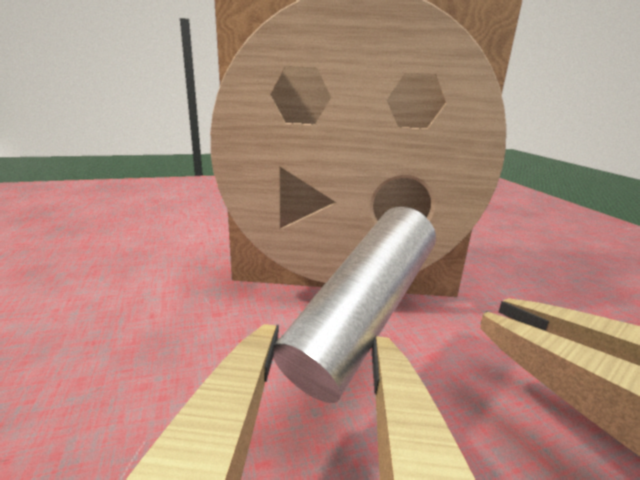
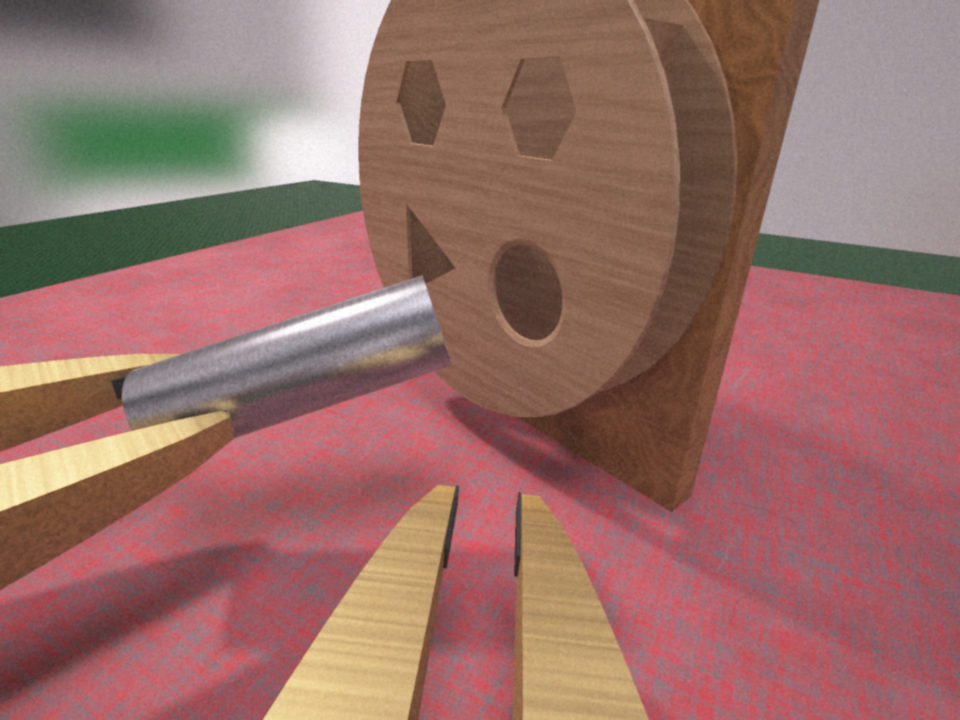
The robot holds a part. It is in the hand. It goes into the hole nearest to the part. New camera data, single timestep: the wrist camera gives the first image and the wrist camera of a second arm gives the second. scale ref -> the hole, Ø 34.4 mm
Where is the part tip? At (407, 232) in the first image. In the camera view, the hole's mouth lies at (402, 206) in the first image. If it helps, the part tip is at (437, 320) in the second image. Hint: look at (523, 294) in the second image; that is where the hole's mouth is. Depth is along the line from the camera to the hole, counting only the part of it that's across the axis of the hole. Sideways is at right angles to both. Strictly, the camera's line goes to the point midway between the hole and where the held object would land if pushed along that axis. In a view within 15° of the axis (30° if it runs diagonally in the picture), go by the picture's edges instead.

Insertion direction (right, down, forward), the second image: [0.76, -0.27, 0.59]
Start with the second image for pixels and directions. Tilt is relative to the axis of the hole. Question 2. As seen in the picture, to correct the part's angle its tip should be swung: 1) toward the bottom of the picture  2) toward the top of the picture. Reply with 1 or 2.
1
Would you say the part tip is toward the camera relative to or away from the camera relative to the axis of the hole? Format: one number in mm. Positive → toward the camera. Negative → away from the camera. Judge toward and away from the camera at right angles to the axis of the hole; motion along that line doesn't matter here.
-2.5
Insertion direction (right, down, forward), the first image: [0.08, -0.40, 0.92]
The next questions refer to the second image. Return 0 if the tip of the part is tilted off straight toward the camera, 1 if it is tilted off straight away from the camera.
0
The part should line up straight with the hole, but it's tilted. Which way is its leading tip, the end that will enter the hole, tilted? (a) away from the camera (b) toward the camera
b
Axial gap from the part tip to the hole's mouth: 36.2 mm
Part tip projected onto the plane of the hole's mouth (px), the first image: (398, 209)
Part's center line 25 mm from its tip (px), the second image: (361, 345)
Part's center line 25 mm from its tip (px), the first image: (385, 261)
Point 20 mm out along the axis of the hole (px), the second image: (480, 306)
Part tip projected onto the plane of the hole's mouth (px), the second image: (520, 298)
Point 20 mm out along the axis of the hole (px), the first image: (406, 218)
